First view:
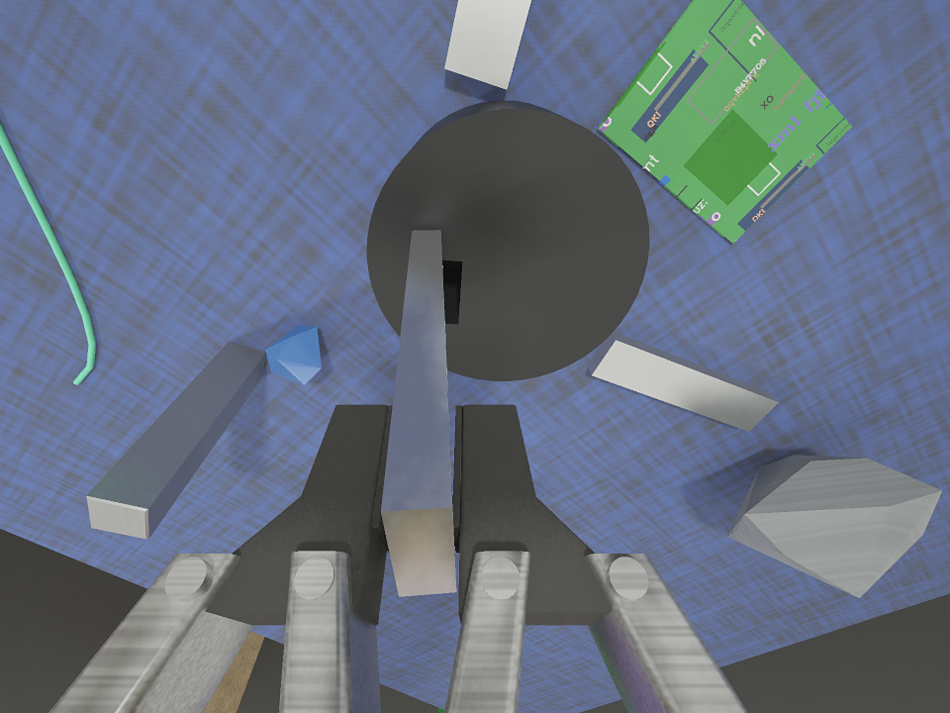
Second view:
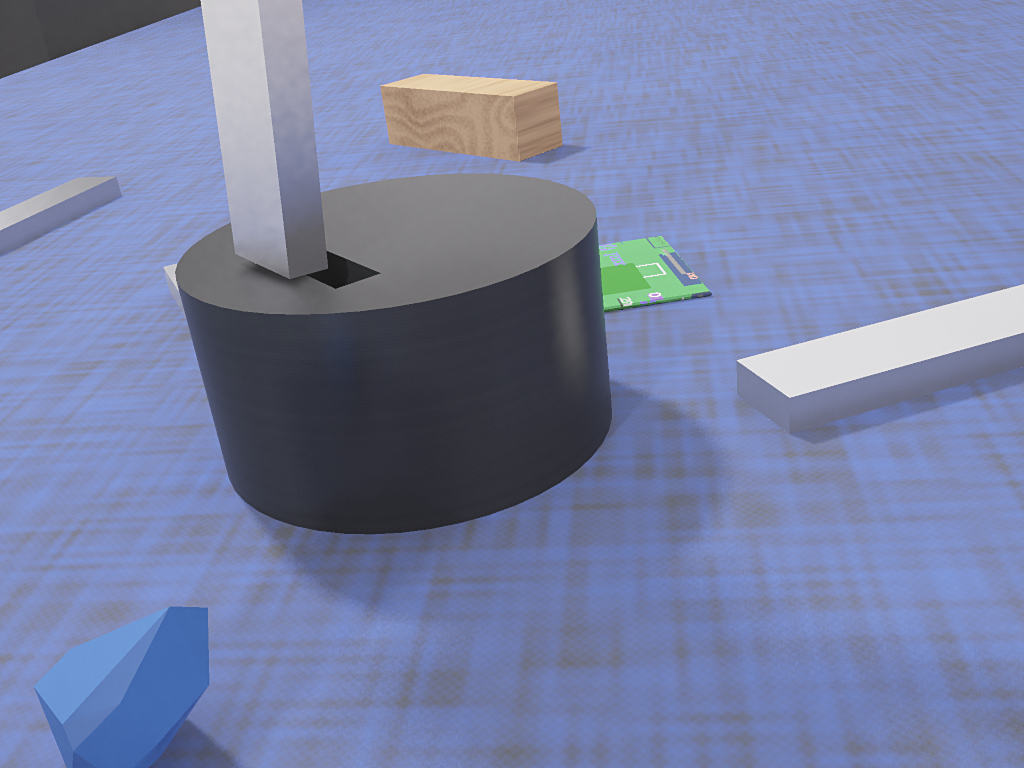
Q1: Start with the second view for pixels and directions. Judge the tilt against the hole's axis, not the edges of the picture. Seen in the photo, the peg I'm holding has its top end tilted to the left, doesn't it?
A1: No

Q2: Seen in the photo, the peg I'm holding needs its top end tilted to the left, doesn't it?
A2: Yes

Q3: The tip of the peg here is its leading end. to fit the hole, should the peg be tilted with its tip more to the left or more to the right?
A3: right

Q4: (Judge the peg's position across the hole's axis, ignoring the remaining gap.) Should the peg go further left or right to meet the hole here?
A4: right

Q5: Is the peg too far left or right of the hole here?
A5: left

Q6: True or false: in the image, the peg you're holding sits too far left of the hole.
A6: True

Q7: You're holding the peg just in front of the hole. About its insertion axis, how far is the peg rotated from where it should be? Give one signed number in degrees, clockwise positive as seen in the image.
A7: -5°

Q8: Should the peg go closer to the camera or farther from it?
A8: Closer
